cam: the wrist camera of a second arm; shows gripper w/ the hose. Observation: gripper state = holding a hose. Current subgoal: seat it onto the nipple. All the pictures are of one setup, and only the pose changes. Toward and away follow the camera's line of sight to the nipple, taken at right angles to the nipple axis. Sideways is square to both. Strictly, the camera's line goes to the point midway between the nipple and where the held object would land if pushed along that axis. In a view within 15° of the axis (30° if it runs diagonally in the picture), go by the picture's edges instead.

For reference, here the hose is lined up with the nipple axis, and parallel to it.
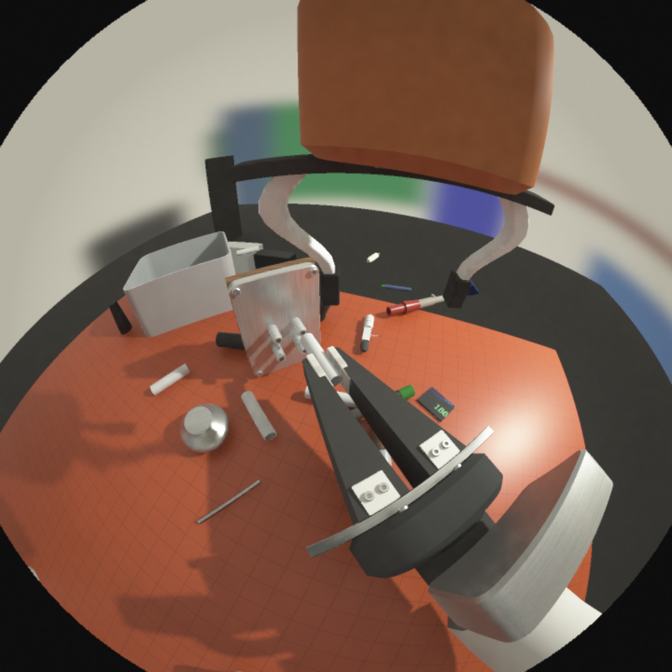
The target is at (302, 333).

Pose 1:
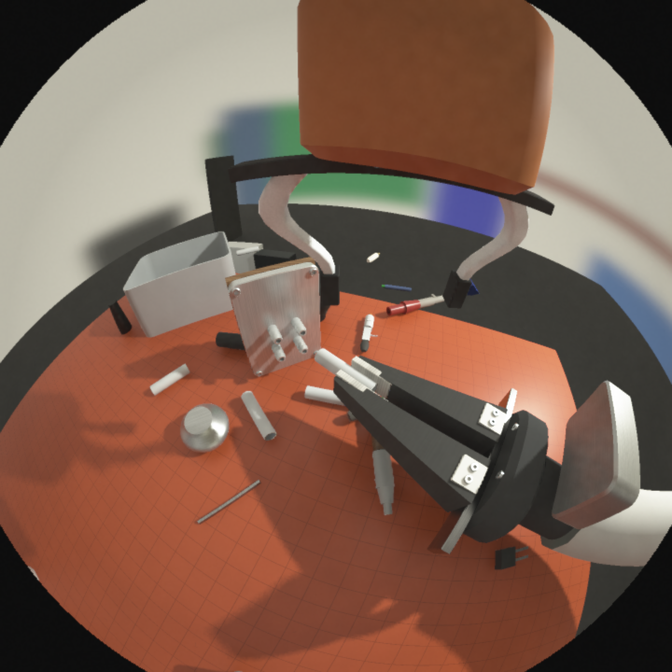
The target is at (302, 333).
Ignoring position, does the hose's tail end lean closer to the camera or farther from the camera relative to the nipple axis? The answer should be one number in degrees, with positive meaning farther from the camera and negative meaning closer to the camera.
8
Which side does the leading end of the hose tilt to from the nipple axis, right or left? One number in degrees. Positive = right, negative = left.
-18
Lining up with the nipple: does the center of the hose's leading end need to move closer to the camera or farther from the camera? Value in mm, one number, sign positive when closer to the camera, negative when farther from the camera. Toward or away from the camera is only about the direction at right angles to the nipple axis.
-0.7
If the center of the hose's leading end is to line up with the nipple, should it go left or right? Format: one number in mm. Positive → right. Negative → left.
-1.6

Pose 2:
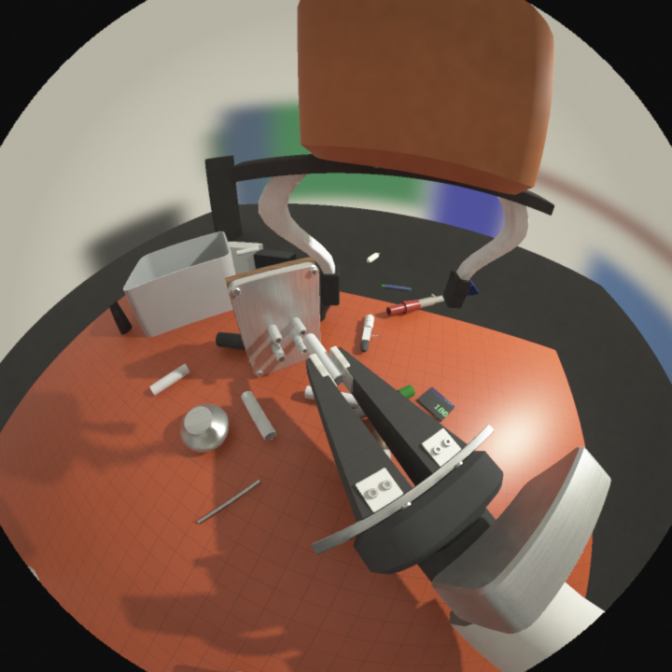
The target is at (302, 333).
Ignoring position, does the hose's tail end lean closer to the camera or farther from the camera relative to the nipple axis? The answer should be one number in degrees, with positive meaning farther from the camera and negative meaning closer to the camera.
0
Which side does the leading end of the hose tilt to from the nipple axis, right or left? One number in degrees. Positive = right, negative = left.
-1
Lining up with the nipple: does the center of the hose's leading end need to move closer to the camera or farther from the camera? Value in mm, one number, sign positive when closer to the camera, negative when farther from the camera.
2.4
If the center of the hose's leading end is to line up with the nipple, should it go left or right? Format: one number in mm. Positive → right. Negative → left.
-1.3

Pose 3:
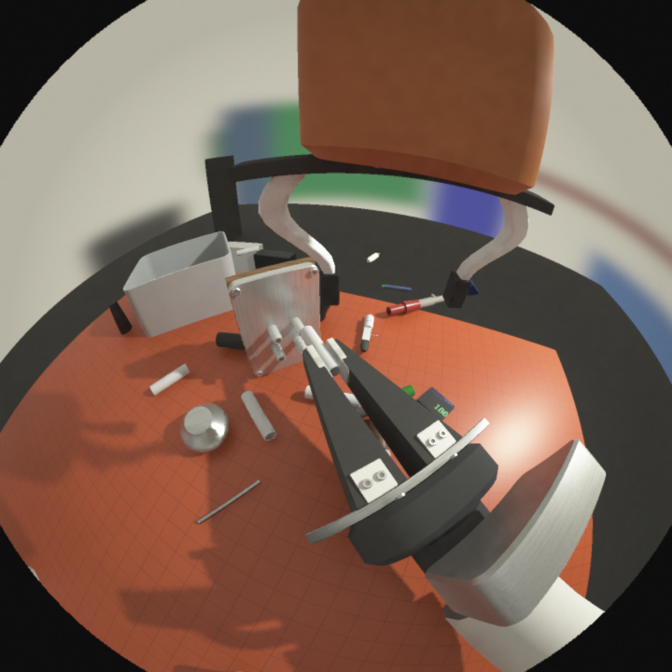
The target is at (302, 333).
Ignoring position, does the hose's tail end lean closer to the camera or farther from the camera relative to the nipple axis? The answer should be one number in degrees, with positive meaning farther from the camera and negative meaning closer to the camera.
0
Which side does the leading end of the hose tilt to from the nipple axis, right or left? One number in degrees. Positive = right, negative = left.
0
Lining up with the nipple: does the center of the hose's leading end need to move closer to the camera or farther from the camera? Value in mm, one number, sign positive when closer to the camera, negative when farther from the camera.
-1.1
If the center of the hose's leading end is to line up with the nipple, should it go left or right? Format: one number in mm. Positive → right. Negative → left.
-3.3

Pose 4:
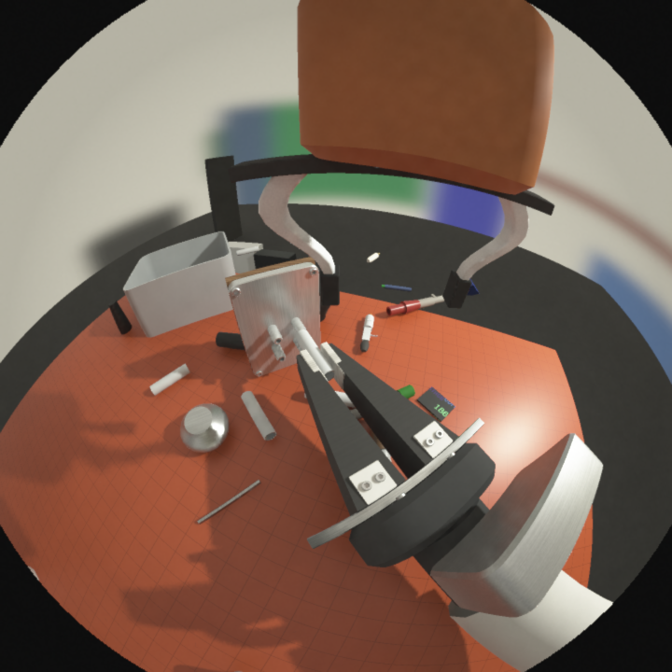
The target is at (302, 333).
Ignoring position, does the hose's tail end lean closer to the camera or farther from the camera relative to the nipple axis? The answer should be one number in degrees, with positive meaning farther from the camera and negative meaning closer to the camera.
0
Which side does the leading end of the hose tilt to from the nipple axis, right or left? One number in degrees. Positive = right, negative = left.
0
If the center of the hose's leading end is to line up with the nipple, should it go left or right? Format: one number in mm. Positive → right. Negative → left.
1.9

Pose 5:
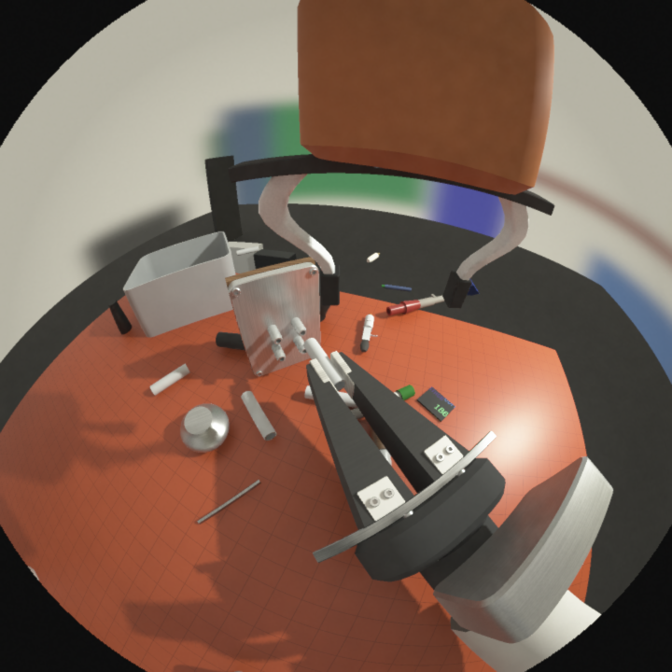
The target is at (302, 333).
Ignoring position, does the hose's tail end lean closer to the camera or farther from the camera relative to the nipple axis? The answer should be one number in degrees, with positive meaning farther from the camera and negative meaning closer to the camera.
-1
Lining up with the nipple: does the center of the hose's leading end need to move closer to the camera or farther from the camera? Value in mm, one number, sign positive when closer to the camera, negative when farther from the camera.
3.1
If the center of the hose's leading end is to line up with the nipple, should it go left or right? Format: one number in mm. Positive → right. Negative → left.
0.0

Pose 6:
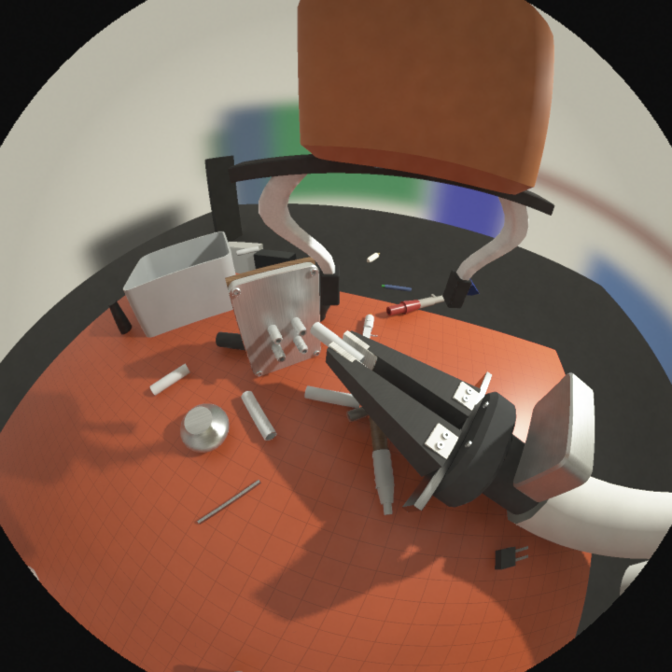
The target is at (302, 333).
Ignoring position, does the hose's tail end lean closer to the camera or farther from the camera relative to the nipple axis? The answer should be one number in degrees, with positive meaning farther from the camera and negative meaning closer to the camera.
14
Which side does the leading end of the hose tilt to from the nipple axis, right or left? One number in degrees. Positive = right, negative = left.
-15
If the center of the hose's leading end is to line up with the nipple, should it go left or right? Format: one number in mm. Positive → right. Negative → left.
-10.6

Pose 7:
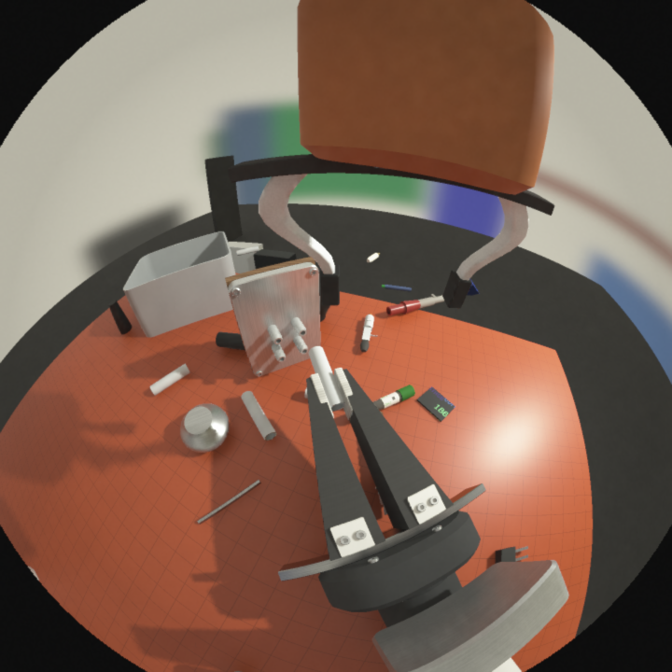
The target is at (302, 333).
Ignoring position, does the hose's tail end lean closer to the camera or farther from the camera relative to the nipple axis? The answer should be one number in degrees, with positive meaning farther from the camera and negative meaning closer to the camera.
3
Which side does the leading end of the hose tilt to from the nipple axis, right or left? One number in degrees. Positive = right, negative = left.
11
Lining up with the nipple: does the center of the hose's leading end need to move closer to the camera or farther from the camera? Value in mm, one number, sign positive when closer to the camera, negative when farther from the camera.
-1.6
